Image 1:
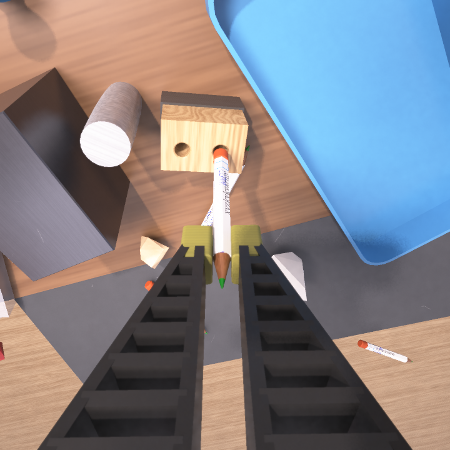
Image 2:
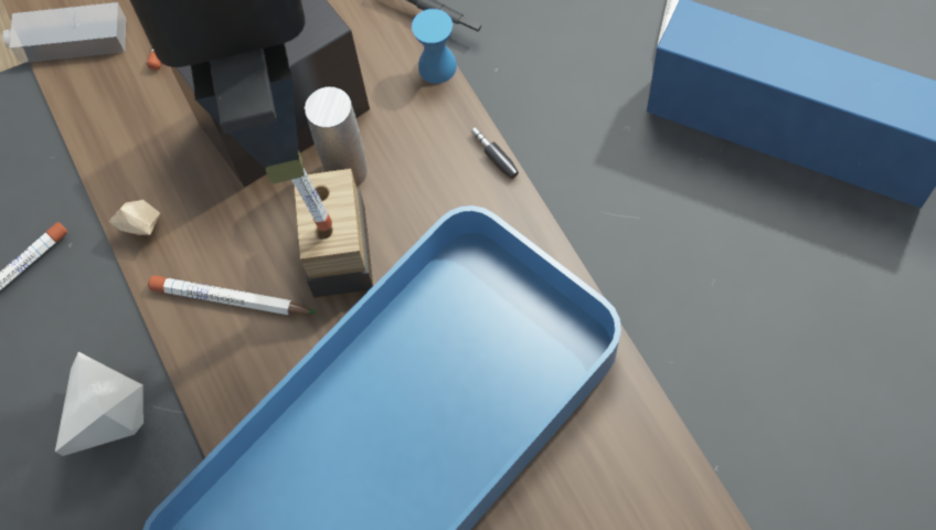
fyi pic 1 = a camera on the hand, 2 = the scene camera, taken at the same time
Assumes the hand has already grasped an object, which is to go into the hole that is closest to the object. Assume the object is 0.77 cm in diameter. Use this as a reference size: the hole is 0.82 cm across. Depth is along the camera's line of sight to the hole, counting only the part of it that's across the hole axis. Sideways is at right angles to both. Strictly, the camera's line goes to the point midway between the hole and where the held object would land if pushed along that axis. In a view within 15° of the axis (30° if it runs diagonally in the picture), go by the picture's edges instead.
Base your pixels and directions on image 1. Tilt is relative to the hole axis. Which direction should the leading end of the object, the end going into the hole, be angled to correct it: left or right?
left
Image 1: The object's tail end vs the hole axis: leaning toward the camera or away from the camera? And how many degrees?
Away, 4°
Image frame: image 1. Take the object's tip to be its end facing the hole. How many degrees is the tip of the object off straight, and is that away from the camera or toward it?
4°, toward the camera
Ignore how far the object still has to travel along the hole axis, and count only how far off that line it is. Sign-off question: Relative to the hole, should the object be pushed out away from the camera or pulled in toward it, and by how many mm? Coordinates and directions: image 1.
Out away from the camera, 2 mm
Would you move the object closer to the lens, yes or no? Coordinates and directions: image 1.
No
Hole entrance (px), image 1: (220,152)
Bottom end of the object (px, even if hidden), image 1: (220,154)
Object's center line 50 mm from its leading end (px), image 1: (221,216)
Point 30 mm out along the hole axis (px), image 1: (226,180)
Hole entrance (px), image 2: (323,230)
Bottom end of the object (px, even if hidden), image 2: (325,224)
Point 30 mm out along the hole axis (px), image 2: (312,201)
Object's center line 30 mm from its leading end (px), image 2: (307,191)
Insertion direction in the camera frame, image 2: [0.05, 0.41, 0.91]
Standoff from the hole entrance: 5 mm
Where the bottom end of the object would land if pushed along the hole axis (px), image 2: (326,229)
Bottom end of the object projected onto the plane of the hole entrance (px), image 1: (219,149)
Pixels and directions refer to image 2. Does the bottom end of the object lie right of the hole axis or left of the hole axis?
Right
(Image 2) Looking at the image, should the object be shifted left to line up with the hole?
Yes
